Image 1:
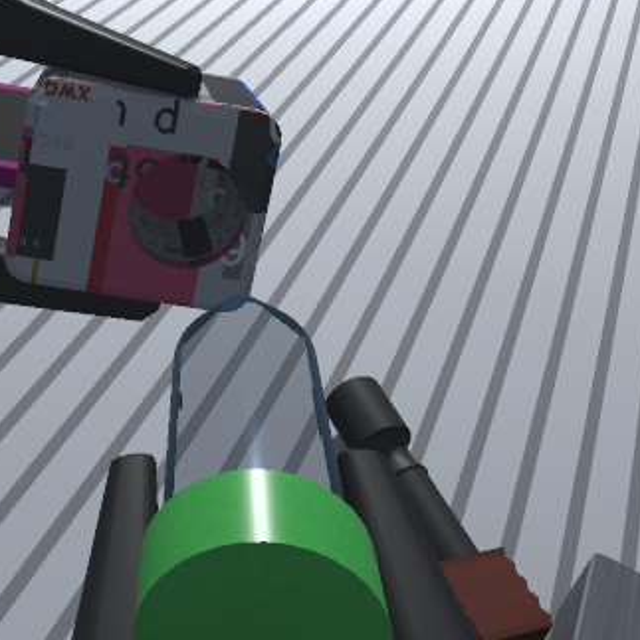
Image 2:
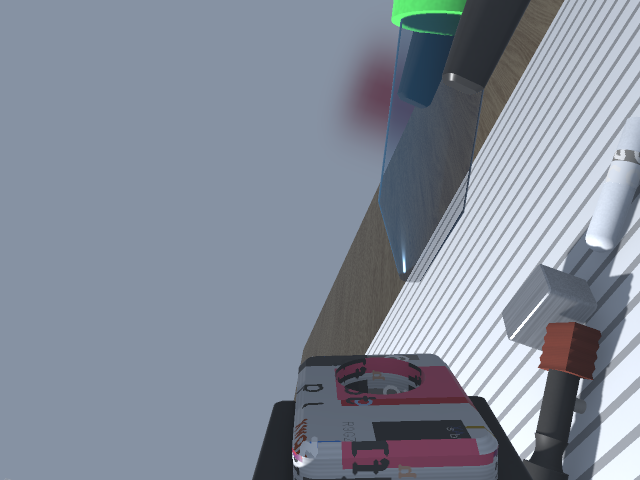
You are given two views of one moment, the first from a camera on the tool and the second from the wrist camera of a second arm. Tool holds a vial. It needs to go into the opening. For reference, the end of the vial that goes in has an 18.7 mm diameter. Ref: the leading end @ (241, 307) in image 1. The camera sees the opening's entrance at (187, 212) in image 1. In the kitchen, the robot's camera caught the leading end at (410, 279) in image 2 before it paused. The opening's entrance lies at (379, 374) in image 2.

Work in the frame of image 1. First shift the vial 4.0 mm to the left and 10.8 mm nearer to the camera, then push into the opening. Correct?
No. Swing the vial's back end 6 degrees to the right and 5 degrees nearer to the camera, pivoting on its leading end. Then make that move, and push it straight in.
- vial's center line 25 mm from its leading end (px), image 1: (246, 400)
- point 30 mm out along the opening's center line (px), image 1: (201, 272)
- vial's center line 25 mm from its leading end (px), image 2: (425, 168)
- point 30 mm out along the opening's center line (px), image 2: (379, 236)
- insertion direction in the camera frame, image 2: [0.02, 0.99, 0.15]
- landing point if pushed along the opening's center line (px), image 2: (409, 358)
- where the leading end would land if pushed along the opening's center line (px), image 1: (227, 266)

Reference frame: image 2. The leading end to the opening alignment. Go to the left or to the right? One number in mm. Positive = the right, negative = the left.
-6.6

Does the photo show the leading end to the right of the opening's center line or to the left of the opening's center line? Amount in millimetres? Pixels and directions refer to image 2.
6.6 mm right

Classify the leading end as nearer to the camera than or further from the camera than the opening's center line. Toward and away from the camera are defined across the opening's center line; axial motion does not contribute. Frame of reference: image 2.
further

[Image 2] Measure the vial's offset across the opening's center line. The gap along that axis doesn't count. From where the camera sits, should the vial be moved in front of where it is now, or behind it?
in front
